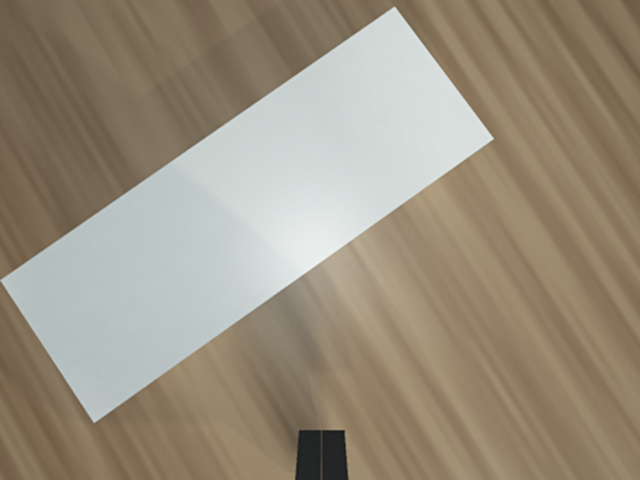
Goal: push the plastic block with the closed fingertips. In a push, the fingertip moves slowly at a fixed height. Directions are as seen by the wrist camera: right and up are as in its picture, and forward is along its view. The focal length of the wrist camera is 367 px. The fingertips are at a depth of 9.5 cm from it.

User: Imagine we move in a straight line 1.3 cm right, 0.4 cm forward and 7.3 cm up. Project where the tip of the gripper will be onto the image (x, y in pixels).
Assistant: (369, 185)

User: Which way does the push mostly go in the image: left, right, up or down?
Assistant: up

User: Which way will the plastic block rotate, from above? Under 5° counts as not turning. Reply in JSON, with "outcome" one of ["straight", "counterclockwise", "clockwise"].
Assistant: {"outcome": "counterclockwise"}
